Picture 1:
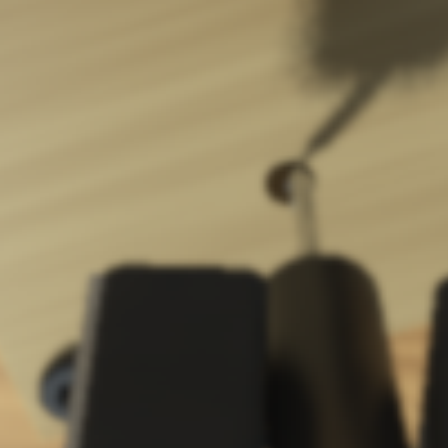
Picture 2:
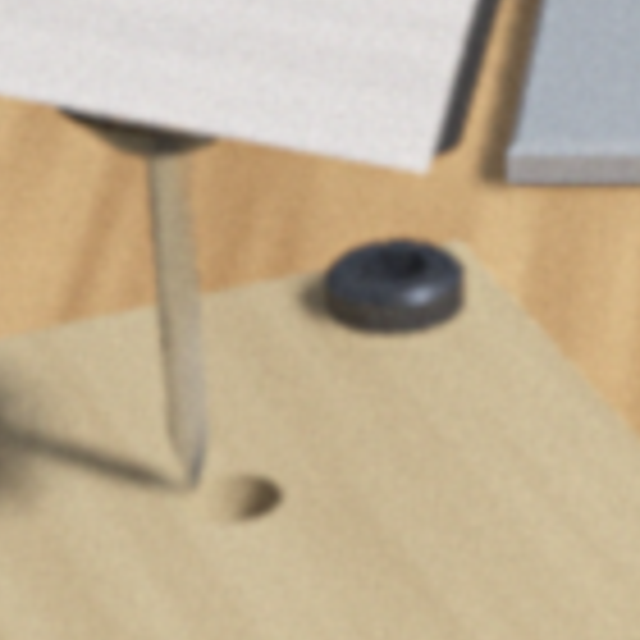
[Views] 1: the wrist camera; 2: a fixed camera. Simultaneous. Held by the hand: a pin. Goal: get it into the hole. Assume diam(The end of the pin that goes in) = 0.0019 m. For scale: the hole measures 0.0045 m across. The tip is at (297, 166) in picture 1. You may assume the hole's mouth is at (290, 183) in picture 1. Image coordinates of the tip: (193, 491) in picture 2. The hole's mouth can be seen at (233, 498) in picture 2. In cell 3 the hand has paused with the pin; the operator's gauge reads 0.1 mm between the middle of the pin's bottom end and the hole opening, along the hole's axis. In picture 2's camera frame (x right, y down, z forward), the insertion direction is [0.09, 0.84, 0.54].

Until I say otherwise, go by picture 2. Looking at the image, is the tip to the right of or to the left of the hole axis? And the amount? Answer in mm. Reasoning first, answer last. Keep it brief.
Tip at (193, 491), hole at (233, 498)
Gap along the axis ≈ 0.1 mm
Pushed straight in, it lands at (193, 494)
Its miss has a component of 38.7 px left
Scale that way ≈ 22.58 px/mm
Offset = 38.7 / 22.58 = 1.7 mm
Answer: Left, 1.7 mm
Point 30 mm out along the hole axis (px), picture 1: (322, 418)
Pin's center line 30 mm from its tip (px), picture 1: (332, 399)
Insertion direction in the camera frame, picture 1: [-0.09, -0.41, 0.91]
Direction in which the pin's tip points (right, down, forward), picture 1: [-0.09, -0.41, 0.91]
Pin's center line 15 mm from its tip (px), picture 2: (168, 183)
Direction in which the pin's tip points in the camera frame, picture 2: [0.09, 0.84, 0.54]
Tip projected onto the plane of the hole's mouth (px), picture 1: (297, 165)
